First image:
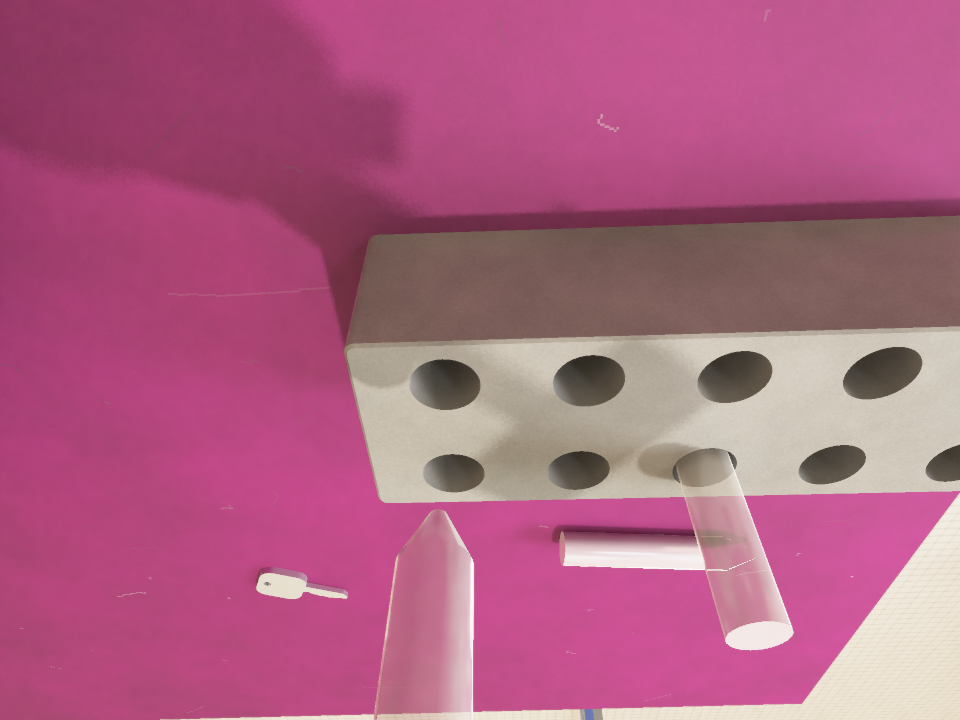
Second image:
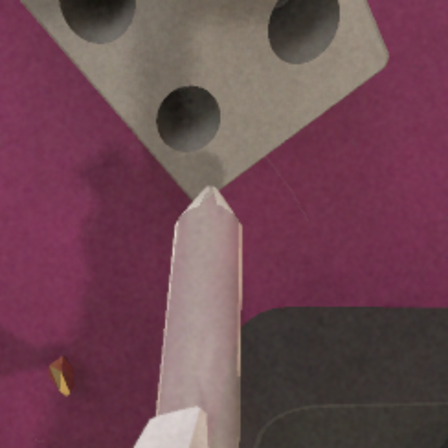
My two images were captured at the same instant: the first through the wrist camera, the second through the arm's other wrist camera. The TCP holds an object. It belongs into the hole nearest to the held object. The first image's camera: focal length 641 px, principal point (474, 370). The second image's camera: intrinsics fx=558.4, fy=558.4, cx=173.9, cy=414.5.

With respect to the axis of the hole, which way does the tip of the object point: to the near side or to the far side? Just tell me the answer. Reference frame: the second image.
Near side

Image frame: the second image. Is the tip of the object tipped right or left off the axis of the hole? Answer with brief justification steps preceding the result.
Tip at (210, 192)
50 mm back along its center line: (201, 353)
If it were straight, that would be at (244, 333)
The difference has a component of 47.4 px left
At about 5.01 px/mm, that's 47.4 / 5.01 = 9.5 mm
Its back end leans asin(9.5 / 50) = 11° that way, so its tip points right
=> Right

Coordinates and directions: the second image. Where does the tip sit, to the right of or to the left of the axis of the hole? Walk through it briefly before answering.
Tip at (210, 192), hole at (188, 120)
Gap along the axis ≈ 39.8 mm
Pushed straight in, it lands at (192, 118)
Its miss has a component of 4.3 px right
Scale that way ≈ 3.45 px/mm
Offset = 4.3 / 3.45 = 1.2 mm
=> Right

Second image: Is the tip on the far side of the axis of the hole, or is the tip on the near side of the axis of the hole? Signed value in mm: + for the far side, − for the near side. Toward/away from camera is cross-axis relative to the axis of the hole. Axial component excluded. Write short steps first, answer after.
The second image: tip at (210, 192), hole at (188, 120)
The first image: tip at (438, 515), hole at (444, 385)
Let g be the gap along the axis, d the offset away from the second image's camera, and s the offset to the right in the second image
s ≈ 1.2 mm
In the second image it looks 17.0 mm out along the axis: 0.43 g + 0.9 d - 0.01 s = 17.0
In the first image it looks 28.9 mm out along the axis: 0.7 g - 0.21 d + 0.68 s = 28.9
Solving: g = 40.1 mm, d = -0.2 mm
=> -0.2
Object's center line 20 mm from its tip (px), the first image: (432, 588)
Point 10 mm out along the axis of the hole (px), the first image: (443, 413)
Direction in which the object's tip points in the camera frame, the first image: [0.00, -0.52, 0.85]
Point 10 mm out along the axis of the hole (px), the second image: (192, 137)
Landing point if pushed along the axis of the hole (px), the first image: (444, 389)

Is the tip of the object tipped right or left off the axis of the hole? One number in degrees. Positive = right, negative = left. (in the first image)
1
